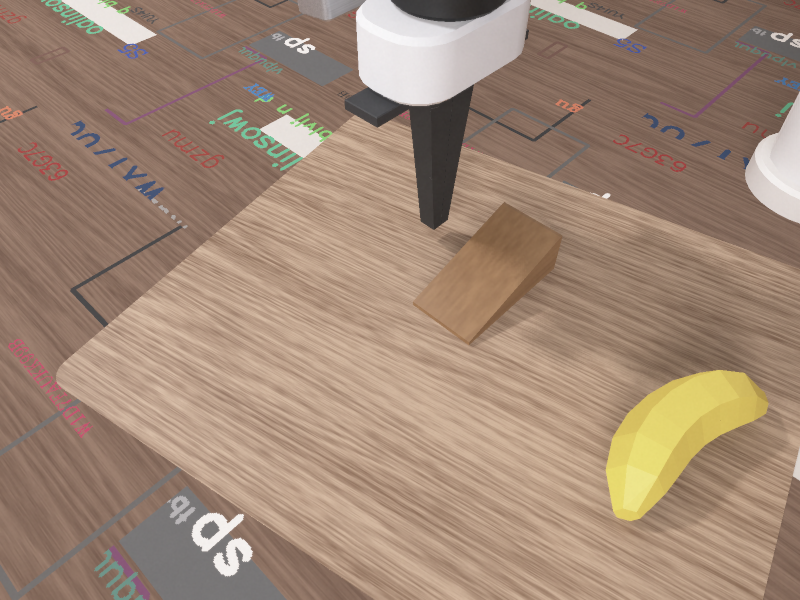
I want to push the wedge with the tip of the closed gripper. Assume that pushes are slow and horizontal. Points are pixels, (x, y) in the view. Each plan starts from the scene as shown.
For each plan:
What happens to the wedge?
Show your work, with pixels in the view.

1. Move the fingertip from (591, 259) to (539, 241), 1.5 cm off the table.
Center of mass: (498, 265)
Looking along the push, its line passes 2.6 cm right of the center of mass.
Pushing on the right turns it counterclockwise.
Answer: It slides, and turns counterclockwise by about 20° (seen from above).

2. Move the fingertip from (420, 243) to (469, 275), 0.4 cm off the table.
Center of mass: (498, 265)
Looking along the push, its line passes 1.5 cm right of the center of mass.
Pushing on the right turns it counterclockwise.
Answer: It slides, and turns counterclockwise by about 15° (seen from above).

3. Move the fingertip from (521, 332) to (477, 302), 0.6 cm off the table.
Center of mass: (498, 265)
Looking along the push, its line passes 2.9 cm left of the center of mass.
Pushing on the left turns it clockwise.
Answer: It slides, and turns clockwise by about 25° (seen from above).
